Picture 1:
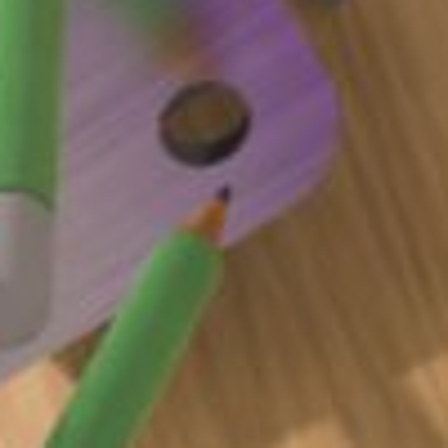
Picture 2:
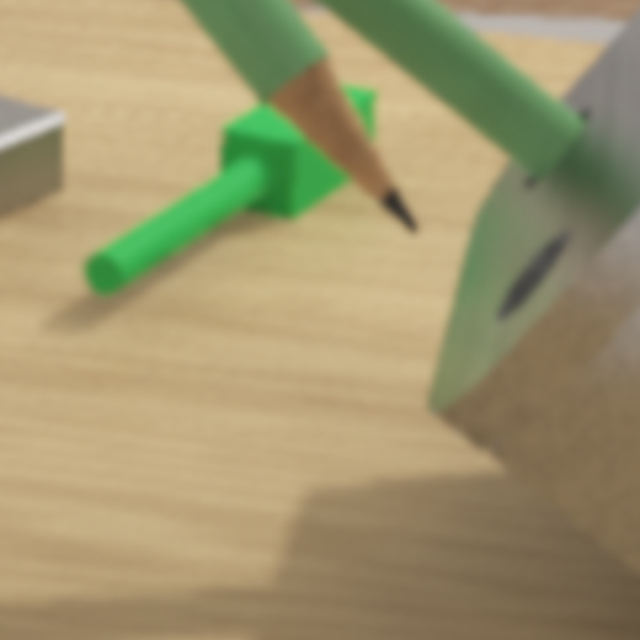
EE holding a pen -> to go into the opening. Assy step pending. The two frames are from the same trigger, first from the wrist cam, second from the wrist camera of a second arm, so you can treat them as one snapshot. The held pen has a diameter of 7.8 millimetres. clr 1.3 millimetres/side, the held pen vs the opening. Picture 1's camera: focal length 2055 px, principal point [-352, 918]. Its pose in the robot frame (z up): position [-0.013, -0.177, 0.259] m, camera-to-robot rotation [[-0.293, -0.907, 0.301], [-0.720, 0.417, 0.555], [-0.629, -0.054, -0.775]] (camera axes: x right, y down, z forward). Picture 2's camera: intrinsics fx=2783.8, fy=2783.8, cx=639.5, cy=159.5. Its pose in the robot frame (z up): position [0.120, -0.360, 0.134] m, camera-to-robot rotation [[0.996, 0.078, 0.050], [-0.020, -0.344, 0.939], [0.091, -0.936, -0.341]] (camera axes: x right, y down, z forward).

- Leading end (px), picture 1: [227, 188]
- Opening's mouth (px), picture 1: [204, 124]
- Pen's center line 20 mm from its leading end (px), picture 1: [178, 278]
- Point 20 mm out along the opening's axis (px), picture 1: [208, 210]
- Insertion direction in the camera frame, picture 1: [0.16, -0.73, 0.67]
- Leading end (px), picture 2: [416, 231]
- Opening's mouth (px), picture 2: [533, 275]
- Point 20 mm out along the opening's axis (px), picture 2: [359, 136]
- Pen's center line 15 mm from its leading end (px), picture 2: [311, 99]
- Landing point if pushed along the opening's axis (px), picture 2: [508, 304]
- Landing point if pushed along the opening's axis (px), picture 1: [224, 144]
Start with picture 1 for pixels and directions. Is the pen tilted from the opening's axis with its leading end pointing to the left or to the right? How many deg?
16° right
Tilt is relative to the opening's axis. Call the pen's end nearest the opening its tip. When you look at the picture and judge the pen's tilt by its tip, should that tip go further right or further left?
The tip should go further left.
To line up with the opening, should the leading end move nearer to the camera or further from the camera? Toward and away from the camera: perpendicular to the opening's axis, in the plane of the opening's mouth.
Nearer
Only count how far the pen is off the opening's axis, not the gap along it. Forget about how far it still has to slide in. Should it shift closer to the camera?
Yes
